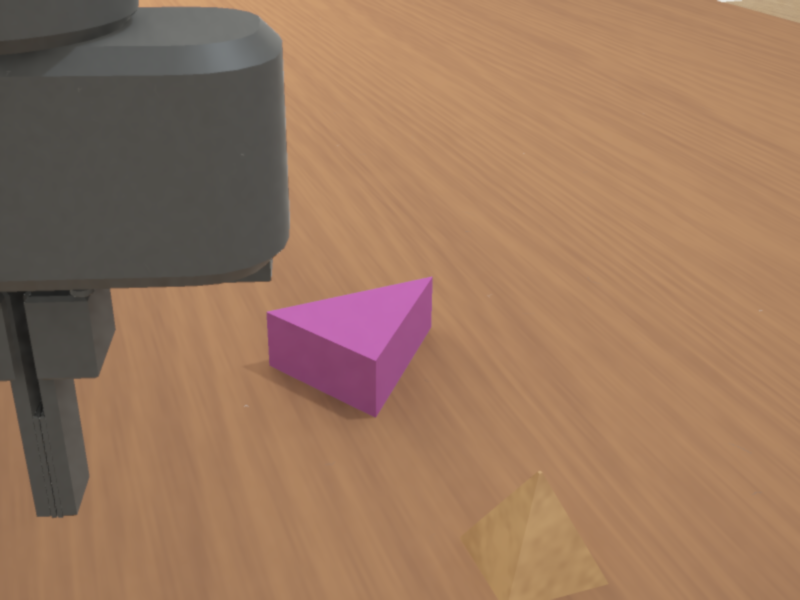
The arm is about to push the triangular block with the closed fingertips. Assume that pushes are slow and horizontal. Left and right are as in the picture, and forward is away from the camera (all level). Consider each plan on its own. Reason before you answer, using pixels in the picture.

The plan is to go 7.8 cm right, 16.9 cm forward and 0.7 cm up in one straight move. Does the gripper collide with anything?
Path of the gripper's tip: (64, 498) to (382, 223)
Height above the table: 4.8 cm to 5.5 cm
Nothing is in the way.
Answer: No

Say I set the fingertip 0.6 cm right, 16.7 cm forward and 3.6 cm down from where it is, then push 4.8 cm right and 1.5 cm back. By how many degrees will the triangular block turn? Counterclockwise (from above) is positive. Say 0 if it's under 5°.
Center of mass: (359, 341)
Path: (211, 318) to (323, 336)
The line of the push goes through the center of mass.
The fingertip meets that side 45° from head-on, so it slides along it, and the force ends up right of the center of mass.
That turns it counterclockwise.
Answer: 20
